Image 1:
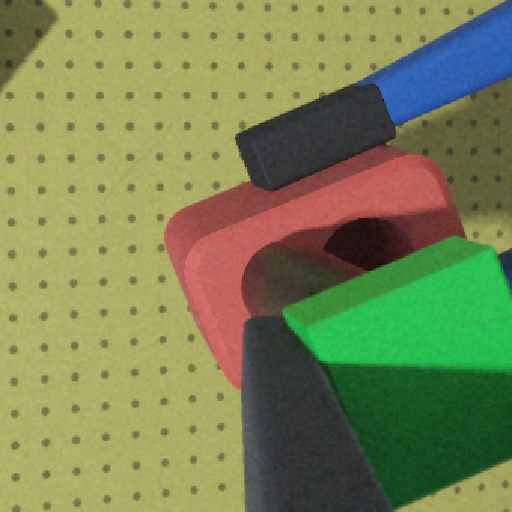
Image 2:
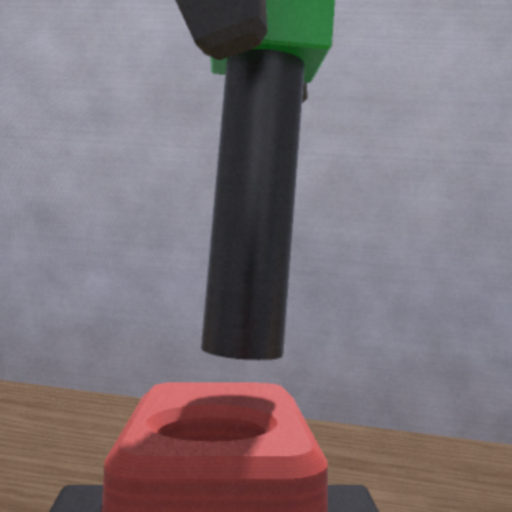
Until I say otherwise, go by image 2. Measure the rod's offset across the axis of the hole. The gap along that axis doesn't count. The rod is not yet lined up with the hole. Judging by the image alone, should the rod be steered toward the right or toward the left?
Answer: Toward the left
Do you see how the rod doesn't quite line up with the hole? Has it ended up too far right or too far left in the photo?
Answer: It's ended up too far right.
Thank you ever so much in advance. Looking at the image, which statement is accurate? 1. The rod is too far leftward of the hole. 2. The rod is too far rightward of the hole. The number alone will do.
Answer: 2
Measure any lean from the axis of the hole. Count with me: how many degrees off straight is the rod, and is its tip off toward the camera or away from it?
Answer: 2.2 degrees, away from the camera.
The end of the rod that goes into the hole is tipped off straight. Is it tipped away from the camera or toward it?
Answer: away
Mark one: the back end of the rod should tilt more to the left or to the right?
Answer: left
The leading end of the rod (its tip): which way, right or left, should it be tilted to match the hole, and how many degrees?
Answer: Right, 3.9°
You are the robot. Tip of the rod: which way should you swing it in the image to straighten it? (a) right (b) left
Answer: a
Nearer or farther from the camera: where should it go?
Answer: nearer
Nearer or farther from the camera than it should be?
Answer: farther
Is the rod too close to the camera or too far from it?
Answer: Too far
